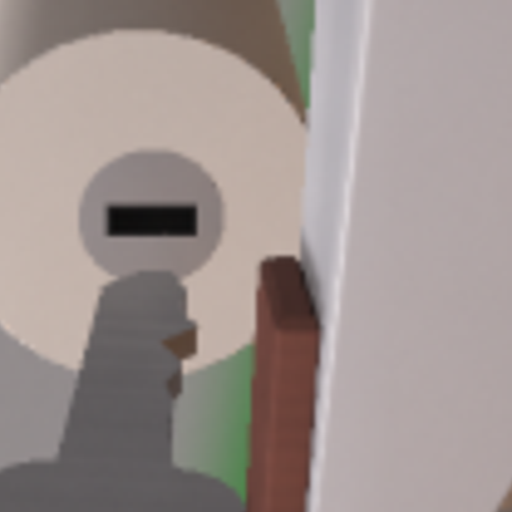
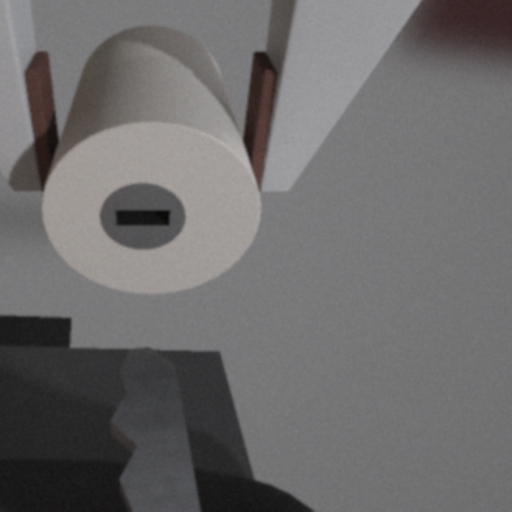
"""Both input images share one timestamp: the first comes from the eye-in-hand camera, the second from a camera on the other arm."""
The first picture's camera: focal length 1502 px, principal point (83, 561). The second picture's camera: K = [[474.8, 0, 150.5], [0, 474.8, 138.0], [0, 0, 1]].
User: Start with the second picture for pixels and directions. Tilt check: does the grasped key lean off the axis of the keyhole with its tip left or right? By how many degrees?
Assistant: 6° left
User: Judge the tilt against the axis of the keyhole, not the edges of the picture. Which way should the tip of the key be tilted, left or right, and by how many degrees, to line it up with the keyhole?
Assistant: Right, 6 degrees
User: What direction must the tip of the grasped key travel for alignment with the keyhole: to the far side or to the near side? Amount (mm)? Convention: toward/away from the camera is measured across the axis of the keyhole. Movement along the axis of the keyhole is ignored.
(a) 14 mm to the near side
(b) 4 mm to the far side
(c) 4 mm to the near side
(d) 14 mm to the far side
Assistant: c
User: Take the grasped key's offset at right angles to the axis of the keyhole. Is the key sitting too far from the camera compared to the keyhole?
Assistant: Yes
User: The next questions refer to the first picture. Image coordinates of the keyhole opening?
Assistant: (151, 219)
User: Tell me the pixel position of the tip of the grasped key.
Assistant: (156, 285)
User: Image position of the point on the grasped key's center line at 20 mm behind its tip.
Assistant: (130, 409)
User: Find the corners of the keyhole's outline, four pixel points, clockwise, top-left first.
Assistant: (104, 204), (198, 203), (197, 235), (104, 235)
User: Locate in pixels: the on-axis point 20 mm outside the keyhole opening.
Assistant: (154, 315)
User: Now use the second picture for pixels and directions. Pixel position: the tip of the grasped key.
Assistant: (140, 354)
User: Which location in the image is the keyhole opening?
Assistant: (142, 217)
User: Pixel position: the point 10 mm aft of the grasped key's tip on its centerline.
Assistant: (148, 432)
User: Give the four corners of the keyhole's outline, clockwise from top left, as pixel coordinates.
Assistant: (115, 210), (170, 210), (169, 225), (116, 225)
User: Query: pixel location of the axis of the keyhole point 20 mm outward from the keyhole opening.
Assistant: (140, 316)
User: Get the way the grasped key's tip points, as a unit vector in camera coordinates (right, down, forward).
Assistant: [-0.11, -0.50, 0.86]
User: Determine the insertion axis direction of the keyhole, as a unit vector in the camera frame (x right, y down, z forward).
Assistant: [0.00, -0.51, 0.86]
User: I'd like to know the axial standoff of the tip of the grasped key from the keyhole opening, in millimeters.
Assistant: 23
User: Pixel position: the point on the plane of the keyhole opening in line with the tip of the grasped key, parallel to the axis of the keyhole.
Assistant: (142, 237)
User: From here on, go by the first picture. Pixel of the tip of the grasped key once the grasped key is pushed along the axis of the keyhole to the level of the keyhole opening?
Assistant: (152, 178)
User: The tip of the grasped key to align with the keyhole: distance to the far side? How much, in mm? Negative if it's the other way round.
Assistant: 4
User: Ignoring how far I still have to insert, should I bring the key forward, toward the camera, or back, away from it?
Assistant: I should bring it back.
